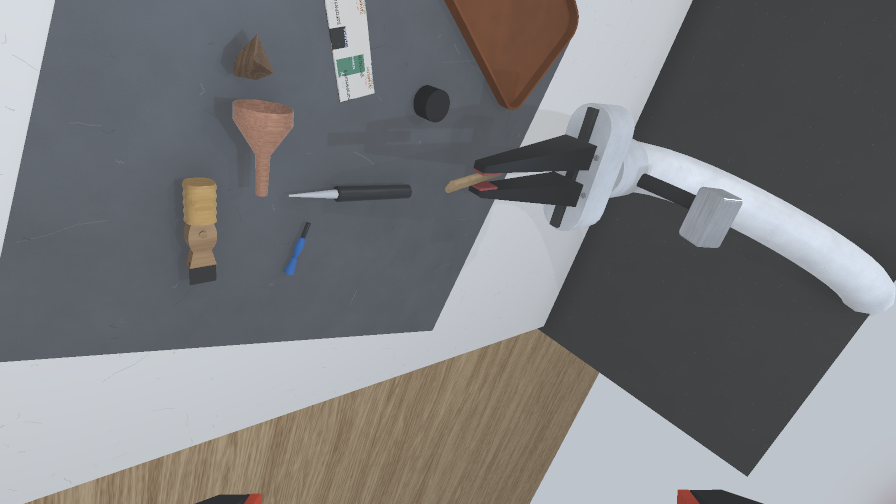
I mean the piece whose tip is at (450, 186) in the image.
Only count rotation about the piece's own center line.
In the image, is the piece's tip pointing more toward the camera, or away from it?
toward

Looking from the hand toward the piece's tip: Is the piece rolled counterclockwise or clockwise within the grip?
counterclockwise

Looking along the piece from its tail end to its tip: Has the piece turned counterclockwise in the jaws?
yes
